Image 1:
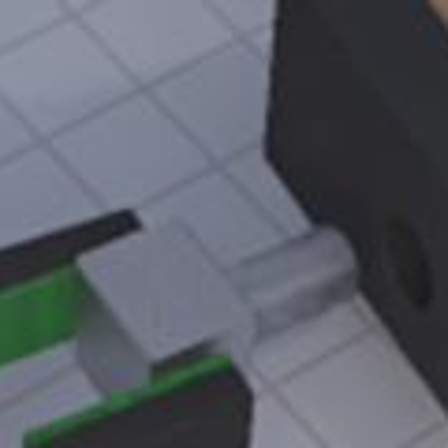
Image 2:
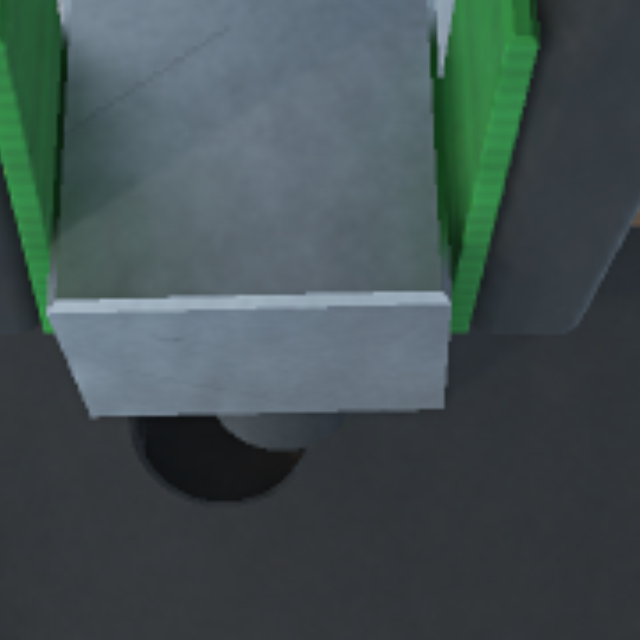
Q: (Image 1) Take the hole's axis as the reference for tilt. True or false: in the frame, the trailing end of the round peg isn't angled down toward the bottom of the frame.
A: False
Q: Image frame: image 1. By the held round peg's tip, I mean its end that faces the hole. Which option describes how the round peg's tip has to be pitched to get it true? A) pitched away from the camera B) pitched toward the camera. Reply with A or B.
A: B
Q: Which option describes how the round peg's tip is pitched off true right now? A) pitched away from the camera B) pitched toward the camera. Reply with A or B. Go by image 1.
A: A
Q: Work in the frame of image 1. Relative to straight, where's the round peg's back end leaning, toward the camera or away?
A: It's leaning toward the camera.
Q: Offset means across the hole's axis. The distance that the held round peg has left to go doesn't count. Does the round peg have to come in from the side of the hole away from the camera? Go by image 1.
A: Yes
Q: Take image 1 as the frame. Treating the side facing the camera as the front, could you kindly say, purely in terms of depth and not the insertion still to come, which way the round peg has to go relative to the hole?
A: Toward the front
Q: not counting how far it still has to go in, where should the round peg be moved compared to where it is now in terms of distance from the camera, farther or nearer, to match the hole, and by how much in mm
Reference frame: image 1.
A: nearer, 2.2 mm
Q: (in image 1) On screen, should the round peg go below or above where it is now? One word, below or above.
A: below
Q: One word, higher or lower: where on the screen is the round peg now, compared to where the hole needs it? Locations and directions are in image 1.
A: higher
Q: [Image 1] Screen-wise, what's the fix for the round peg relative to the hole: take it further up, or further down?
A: Take it further down on the screen.
